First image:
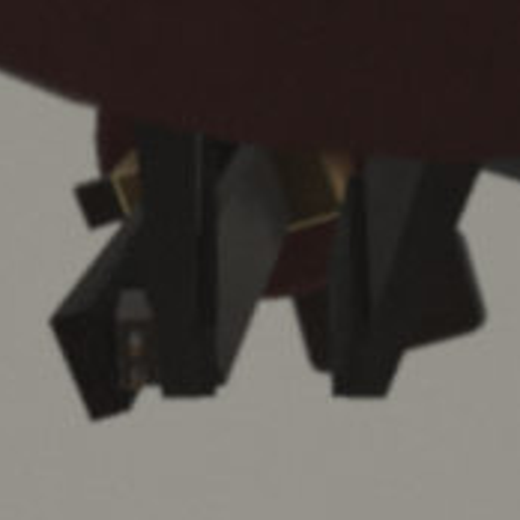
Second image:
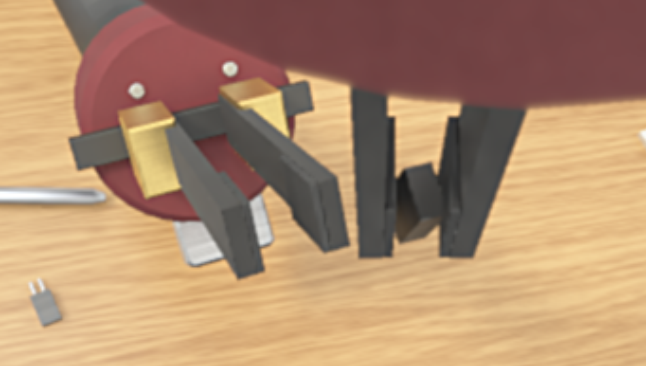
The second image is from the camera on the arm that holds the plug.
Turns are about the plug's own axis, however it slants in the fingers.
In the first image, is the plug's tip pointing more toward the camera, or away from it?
Toward
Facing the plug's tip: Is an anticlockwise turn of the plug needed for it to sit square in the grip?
Yes
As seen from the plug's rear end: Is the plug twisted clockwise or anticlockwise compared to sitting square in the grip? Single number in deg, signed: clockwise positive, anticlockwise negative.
-18
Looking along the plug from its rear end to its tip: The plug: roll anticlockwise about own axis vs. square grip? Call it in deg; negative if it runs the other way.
+18
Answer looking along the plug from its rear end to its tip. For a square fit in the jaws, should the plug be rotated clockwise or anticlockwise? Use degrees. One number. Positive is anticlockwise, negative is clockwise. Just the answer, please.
-18
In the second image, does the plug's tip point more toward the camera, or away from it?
Away
